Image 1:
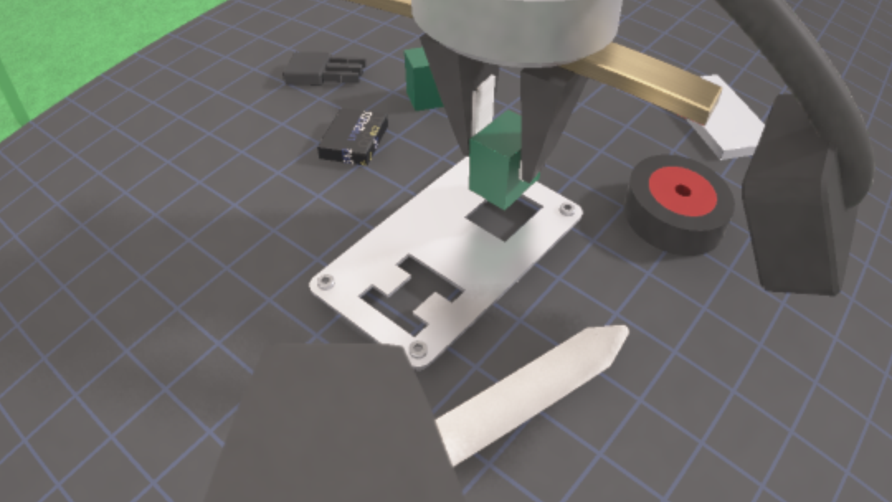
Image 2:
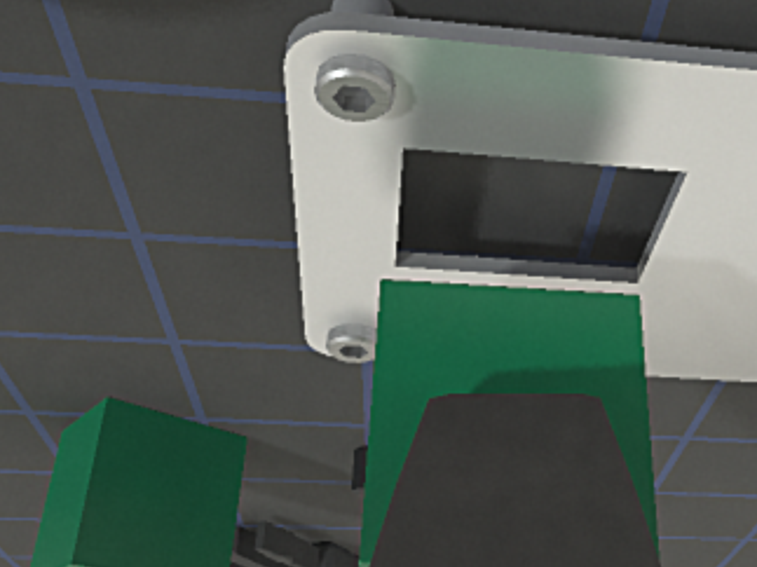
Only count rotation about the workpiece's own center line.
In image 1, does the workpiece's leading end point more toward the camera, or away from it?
away
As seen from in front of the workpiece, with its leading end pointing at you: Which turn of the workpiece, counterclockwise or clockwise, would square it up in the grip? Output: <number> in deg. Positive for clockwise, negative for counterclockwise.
6.9
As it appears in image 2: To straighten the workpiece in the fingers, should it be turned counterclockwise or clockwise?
counterclockwise
